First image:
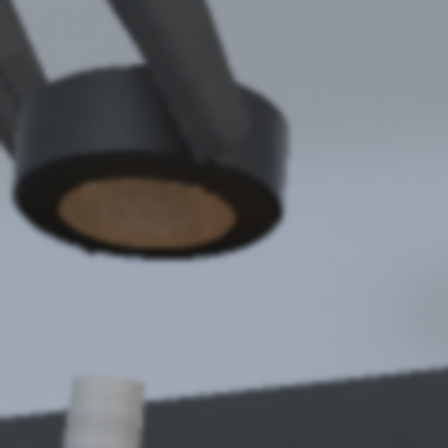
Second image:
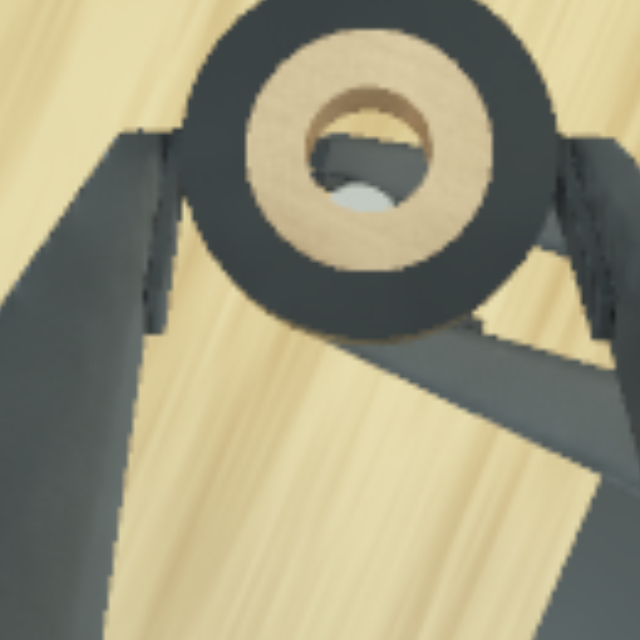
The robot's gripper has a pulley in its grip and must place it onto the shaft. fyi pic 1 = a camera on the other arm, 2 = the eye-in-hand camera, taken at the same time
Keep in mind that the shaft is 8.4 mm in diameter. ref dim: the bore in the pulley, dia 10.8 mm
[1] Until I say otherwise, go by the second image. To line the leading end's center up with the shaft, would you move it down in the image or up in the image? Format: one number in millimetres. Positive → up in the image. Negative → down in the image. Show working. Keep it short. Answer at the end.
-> Leading end at (368, 169), shaft at (358, 224)
Gap along the axis ≈ 20.5 mm
Pushed straight on, it lands at (358, 201)
Its miss has a component of 23.8 px up in the image
Scale that way ≈ 9.62 px/mm
Offset = 23.8 / 9.62 = 2.5 mm
Answer: -2.5
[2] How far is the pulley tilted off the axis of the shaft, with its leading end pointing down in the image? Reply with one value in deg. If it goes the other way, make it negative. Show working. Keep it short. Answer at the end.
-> Leading end at (368, 169)
10 mm back along its center line: (368, 149)
If it were straight, that would be at (373, 150)
The difference has a component of 0.4 px up in the image
At about 11.66 px/mm, that's 0.4 / 11.66 = 0.0 mm
Its tail end leans asin(0.0 / 10) = 0° that way
Answer: 0
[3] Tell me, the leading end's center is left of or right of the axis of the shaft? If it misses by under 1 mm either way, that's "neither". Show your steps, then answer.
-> Leading end at (368, 169), shaft at (358, 224)
Gap along the axis ≈ 20.5 mm
Pushed straight on, it lands at (358, 201)
Its miss has a component of 0.3 px right
Scale that way ≈ 9.7 px/mm
Offset = 0.3 / 9.7 = 0.0 mm
Answer: neither
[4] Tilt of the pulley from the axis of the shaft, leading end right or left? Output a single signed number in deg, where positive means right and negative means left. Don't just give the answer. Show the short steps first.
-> Leading end at (368, 169)
10 mm back along its center line: (368, 149)
If it were straight, that would be at (373, 150)
The difference has a component of 5.2 px left
At about 11.83 px/mm, that's 5.2 / 11.83 = 0.4 mm
Its tail end leans asin(0.4 / 10) = 2° that way, so its leading end points right
Answer: 2
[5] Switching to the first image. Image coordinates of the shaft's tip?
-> (108, 382)
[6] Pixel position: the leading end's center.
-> (145, 215)
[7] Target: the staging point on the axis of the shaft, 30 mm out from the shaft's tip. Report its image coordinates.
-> (133, 134)
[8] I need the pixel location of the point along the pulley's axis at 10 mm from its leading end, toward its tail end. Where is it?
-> (152, 136)
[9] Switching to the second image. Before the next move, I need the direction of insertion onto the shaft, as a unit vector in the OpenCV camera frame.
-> [0.00, 0.17, 0.98]
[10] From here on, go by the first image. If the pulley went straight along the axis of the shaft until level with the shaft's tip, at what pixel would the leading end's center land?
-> (128, 386)
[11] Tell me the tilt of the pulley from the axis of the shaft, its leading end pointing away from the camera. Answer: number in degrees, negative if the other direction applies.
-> -2
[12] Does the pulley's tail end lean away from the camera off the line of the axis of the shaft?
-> Yes
